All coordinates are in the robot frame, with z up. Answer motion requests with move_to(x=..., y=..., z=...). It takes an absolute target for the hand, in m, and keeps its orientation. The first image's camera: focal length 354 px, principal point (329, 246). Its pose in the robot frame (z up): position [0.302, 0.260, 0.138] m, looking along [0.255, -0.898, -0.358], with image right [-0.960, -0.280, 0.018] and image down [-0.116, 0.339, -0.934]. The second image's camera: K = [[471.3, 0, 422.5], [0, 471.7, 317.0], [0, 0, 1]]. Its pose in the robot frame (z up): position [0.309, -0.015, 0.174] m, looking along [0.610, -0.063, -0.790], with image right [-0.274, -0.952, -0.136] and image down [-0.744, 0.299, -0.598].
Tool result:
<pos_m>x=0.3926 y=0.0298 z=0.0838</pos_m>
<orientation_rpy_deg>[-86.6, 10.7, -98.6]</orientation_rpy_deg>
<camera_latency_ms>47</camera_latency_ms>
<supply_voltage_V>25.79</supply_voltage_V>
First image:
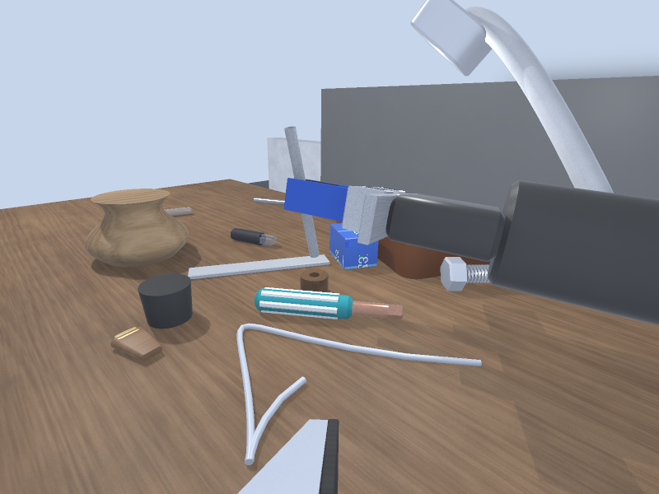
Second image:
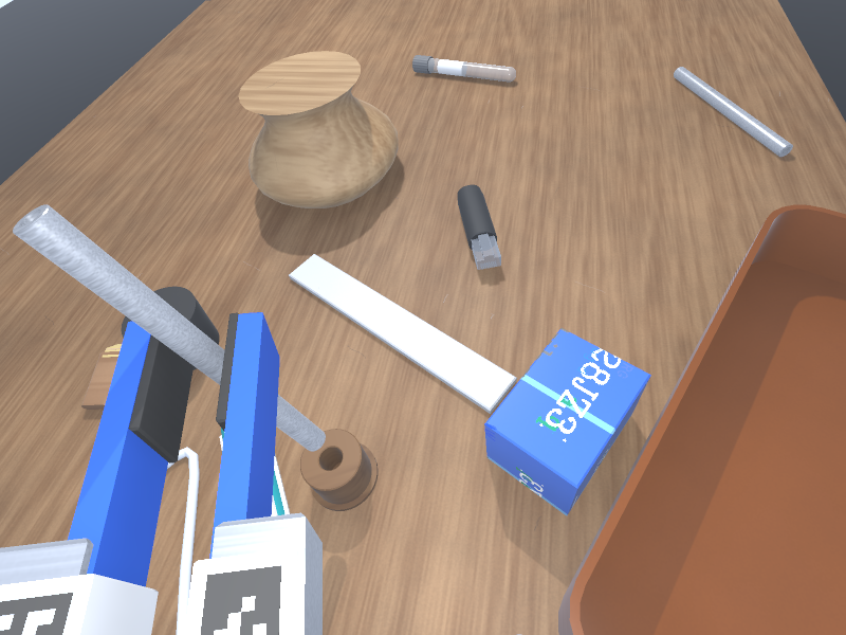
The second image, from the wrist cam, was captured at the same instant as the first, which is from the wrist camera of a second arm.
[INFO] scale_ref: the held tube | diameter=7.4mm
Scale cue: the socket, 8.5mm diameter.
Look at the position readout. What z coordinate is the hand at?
0.0838 m

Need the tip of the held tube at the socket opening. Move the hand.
move_to(x=0.3928, y=0.0297, z=0.0673)
